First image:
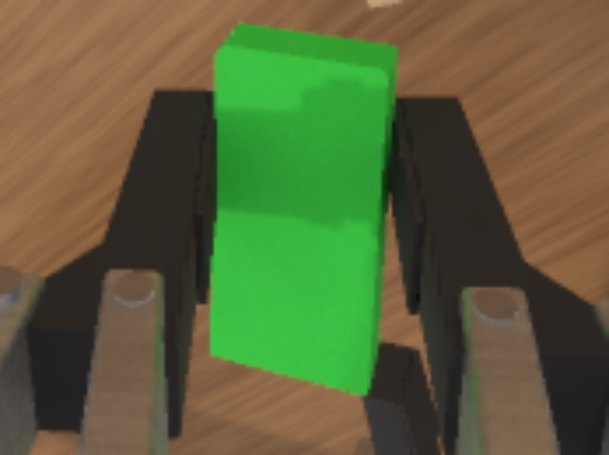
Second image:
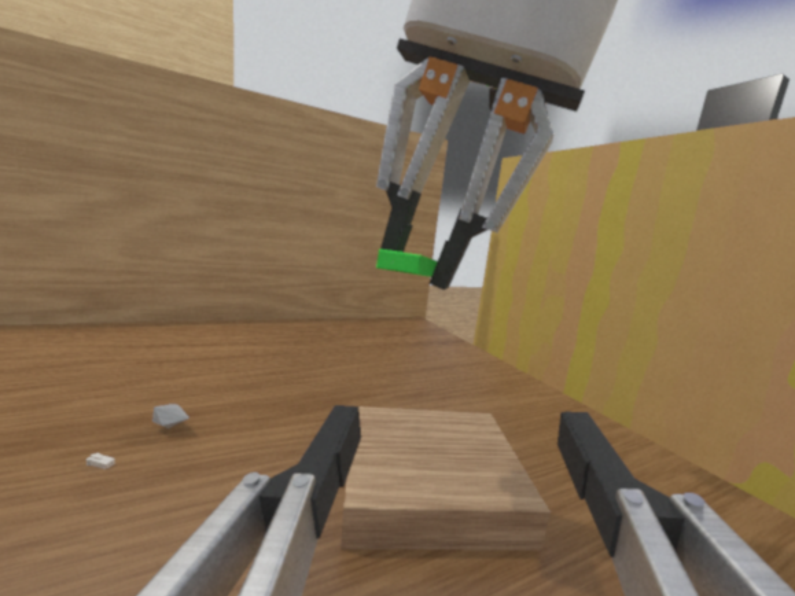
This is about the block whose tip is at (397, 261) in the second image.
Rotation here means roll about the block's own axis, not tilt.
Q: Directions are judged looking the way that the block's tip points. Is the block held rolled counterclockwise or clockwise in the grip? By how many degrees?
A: Clockwise, 14 degrees
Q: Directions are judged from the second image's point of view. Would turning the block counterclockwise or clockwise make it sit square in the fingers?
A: Clockwise
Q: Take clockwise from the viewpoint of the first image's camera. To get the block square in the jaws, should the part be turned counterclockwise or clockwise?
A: Counterclockwise
